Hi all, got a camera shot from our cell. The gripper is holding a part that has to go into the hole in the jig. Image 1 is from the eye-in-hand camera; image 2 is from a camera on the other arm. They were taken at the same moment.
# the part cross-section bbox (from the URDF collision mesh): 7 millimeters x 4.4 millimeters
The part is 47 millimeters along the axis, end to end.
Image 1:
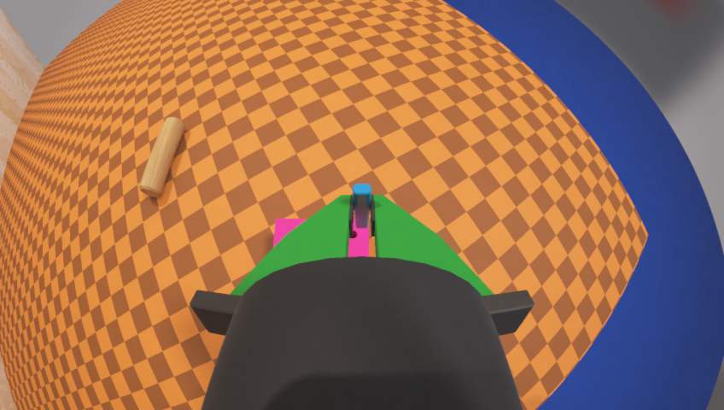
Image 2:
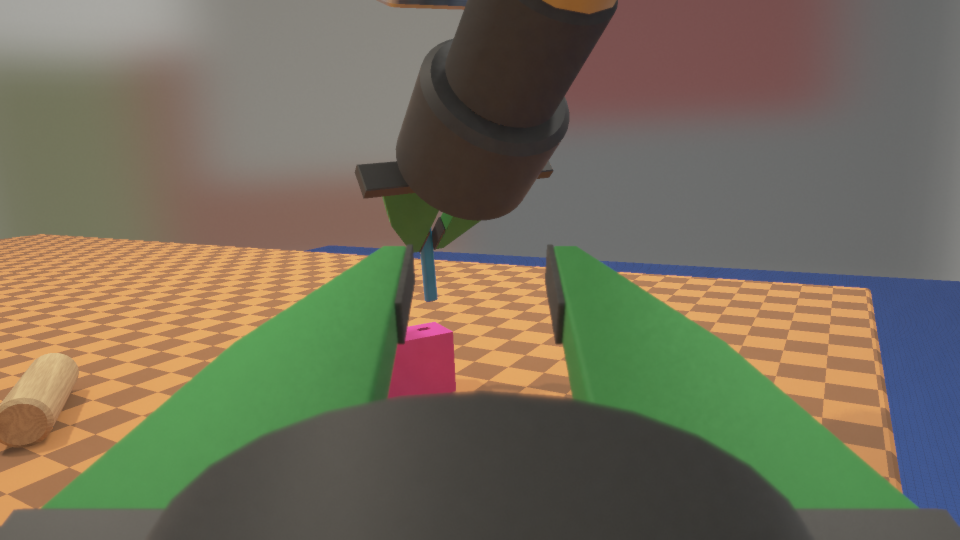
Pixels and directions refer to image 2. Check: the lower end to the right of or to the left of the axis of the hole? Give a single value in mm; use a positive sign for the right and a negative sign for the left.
+4.8
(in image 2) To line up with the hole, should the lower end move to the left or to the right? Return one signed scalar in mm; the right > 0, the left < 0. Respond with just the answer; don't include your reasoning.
-4.8
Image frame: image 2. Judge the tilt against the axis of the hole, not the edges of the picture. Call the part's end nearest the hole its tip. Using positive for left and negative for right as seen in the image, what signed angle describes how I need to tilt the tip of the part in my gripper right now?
1.8°
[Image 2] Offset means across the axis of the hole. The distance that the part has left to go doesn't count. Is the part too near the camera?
No
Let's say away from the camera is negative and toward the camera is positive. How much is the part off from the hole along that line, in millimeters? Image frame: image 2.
-4.0 mm
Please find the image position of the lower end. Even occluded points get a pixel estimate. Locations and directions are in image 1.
[362, 224]
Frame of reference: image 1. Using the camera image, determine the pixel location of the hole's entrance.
[350, 234]
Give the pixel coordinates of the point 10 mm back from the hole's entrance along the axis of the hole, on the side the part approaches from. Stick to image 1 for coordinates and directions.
[350, 229]
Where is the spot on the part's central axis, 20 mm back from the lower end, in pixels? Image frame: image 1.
[362, 212]
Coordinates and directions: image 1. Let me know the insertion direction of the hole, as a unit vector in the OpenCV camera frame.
[-0.04, 0.35, 0.94]
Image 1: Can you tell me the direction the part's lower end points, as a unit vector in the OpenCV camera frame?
[0.00, 0.35, 0.94]
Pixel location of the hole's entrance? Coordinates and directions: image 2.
[423, 328]
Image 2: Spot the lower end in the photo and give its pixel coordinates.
[431, 300]
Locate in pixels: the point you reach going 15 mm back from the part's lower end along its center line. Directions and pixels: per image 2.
[428, 272]
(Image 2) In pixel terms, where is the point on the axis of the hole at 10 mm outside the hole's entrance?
[422, 310]
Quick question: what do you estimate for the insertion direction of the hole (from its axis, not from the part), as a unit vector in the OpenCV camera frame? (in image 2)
[0.04, 0.98, 0.19]
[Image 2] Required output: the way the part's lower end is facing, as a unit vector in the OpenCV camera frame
[0.07, 0.97, 0.21]
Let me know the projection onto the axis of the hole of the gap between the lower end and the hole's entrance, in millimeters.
13.7
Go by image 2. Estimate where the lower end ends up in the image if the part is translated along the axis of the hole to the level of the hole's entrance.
[432, 326]
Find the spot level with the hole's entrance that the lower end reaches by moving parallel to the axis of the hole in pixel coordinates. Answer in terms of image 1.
[361, 231]
